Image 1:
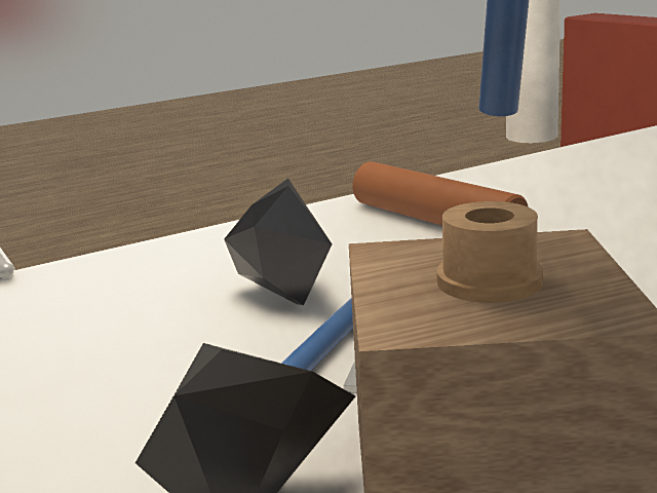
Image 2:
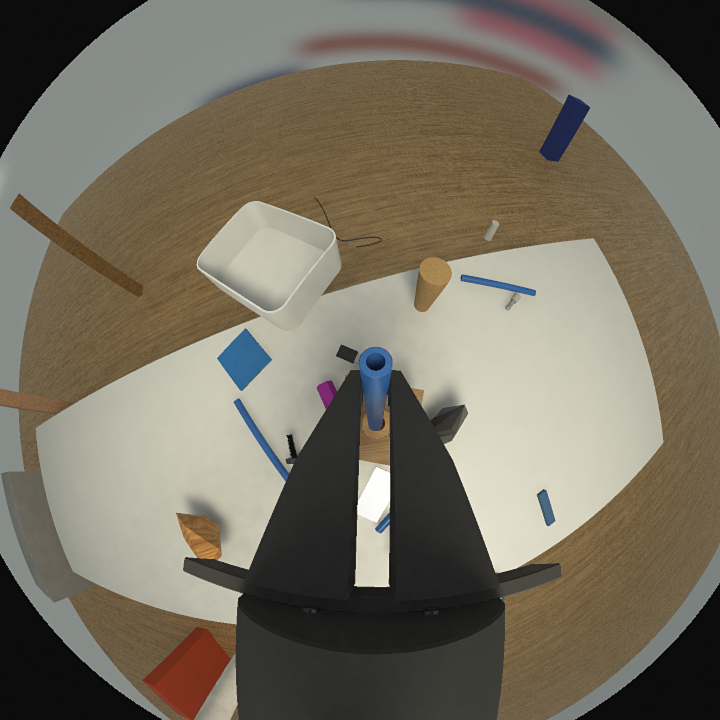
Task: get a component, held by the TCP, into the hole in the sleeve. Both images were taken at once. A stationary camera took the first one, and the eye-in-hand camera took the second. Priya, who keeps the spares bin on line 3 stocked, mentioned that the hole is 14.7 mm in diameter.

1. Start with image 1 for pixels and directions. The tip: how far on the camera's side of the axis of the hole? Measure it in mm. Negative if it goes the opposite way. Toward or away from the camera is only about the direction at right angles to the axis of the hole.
-0.9
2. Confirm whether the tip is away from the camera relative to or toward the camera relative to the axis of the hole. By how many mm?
0.9 mm away
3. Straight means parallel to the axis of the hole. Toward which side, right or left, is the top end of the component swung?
right
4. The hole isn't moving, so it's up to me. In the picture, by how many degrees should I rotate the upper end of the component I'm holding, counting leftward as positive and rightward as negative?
4°
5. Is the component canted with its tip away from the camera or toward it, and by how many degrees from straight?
Tip away from the camera, 10°
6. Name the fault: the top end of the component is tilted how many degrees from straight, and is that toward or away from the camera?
10 degrees toward the camera
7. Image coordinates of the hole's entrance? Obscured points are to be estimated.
(489, 215)
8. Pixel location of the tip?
(498, 108)
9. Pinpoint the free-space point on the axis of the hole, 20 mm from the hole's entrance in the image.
(489, 150)
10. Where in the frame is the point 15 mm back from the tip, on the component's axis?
(502, 58)
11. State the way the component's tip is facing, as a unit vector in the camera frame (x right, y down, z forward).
[0.02, 0.86, 0.51]
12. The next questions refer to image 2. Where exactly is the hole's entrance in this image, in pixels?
(377, 423)
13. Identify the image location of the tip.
(375, 424)
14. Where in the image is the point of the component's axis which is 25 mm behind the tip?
(375, 419)
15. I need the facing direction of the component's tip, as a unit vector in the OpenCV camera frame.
[0.02, 0.40, 0.91]
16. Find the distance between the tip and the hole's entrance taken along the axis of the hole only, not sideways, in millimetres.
32.3
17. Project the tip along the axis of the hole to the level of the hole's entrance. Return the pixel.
(374, 423)
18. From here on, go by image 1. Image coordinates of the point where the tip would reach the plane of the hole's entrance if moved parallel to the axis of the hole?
(497, 214)
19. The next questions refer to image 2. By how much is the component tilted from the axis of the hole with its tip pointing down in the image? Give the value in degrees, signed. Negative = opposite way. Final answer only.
+11
